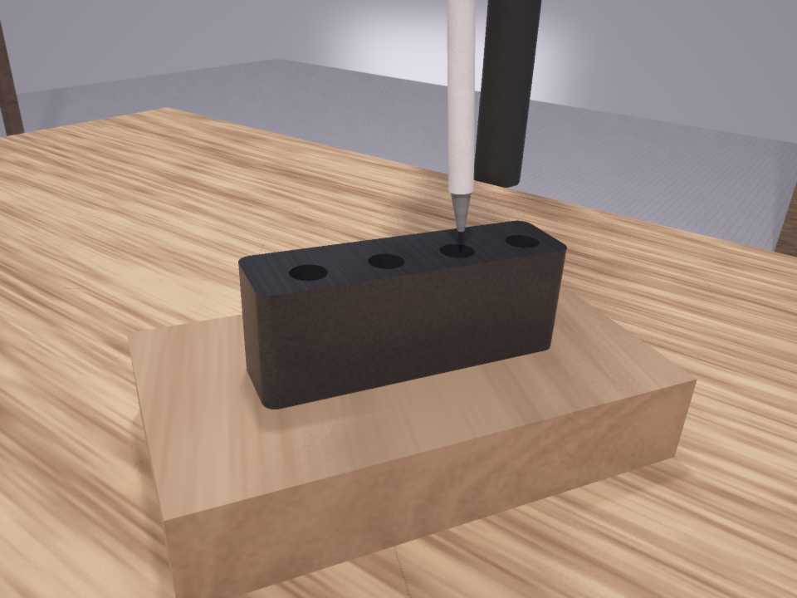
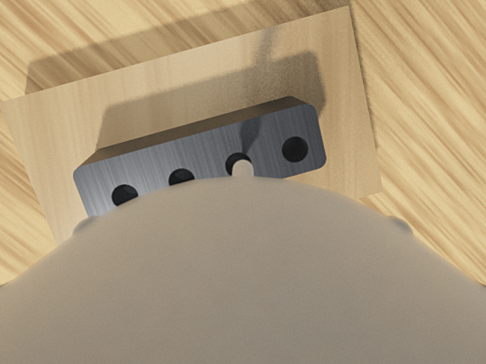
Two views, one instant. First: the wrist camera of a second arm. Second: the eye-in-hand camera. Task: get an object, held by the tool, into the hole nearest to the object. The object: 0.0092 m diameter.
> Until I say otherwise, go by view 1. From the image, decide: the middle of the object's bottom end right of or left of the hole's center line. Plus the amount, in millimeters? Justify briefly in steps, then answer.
Leading end at (460, 243), hole at (457, 250)
Gap along the axis ≈ 1.7 mm
Pushed straight in, it lands at (460, 247)
Its miss has a component of 3.0 px right
Scale that way ≈ 2.66 px/mm
Offset = 3.0 / 2.66 = 1.1 mm
Answer: right, 1.1 mm
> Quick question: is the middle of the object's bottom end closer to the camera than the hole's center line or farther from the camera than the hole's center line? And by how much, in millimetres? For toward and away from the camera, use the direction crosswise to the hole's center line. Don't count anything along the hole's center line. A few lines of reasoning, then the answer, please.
View 1: leading end at (460, 243), hole at (457, 250)
View 2: leading end at (243, 159), hole at (238, 165)
Let g be the gap along the axis, d the offset away from view 1's camera, and s the offset to the right in view 1
s ≈ 1.1 mm
In view 1 it looks 3.0 mm out along the axis: 0.92 g + 0.39 d = 3.0
In view 2 it looks -2.0 mm out along the axis: 0.24 g - 0.82 d + 0.52 s = -2.0
Solving: g = 1.7 mm, d = 3.6 mm
Answer: farther, 3.6 mm
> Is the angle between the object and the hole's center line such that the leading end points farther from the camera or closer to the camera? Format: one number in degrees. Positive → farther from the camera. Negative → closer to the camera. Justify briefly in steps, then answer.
If it were straight, the object would be seen about 68° from end-on
It's seen about 67° from end-on
Its back end leans 68 - 67 = 1° closer to the camera, so its leading end points farther from the camera
Answer: +1
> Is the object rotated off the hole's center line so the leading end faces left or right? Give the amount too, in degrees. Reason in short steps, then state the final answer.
Leading end at (460, 243)
50 mm back along its center line: (461, 108)
If it were straight, that would be at (472, 108)
The difference has a component of 11.6 px left
At about 2.91 px/mm, that's 11.6 / 2.91 = 4.0 mm
Its back end leans asin(4.0 / 50) = 5° that way, so its leading end points right
Answer: right, 5 degrees
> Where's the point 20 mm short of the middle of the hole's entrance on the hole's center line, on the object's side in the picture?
(461, 199)
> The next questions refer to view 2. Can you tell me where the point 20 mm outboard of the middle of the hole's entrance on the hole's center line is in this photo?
(241, 175)
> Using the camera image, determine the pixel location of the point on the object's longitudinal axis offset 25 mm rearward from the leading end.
(243, 172)
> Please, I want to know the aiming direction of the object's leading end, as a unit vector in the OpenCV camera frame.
[0.00, -0.26, 0.96]
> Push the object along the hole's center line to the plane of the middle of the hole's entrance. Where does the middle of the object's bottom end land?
(242, 159)
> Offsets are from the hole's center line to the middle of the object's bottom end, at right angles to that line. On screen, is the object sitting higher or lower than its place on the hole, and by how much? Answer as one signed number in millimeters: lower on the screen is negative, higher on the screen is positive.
+3.2 mm
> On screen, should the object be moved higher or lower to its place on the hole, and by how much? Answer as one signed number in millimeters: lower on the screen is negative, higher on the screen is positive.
-3.2 mm
